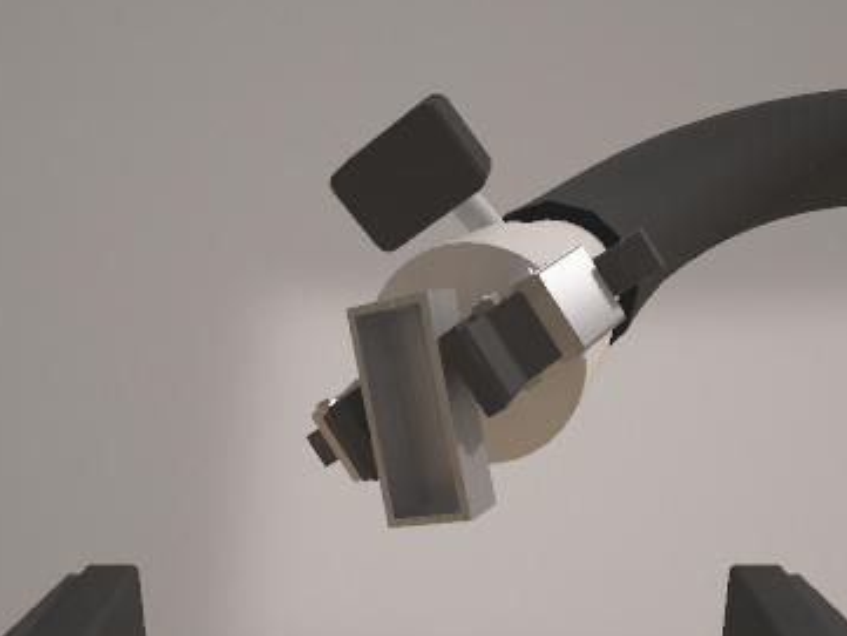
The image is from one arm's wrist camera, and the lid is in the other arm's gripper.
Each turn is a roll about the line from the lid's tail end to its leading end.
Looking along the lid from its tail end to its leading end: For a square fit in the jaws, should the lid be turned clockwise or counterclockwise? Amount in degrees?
clockwise, 19.1 degrees
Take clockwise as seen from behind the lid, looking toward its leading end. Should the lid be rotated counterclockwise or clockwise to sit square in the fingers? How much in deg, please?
clockwise, 19.1 degrees
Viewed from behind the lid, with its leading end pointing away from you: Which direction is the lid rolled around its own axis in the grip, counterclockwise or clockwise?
counterclockwise
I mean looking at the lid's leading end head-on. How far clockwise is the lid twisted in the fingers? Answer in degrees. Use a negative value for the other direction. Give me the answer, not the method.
19.1
